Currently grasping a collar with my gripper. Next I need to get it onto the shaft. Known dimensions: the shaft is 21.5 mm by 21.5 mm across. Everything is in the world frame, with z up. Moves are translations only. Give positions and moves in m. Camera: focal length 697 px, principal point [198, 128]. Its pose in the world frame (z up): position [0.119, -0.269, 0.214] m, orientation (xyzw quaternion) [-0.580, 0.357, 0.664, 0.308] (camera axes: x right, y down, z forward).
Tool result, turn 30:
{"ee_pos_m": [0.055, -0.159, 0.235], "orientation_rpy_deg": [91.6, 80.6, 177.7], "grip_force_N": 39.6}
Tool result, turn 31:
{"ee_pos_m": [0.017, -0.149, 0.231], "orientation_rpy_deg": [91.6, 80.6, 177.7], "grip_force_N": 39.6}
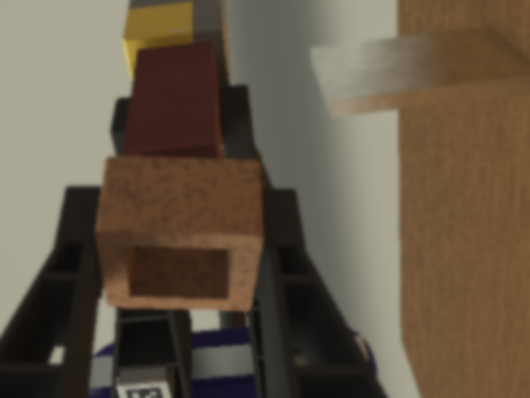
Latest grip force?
39.6 N
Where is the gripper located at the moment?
[0.017, -0.149, 0.231]
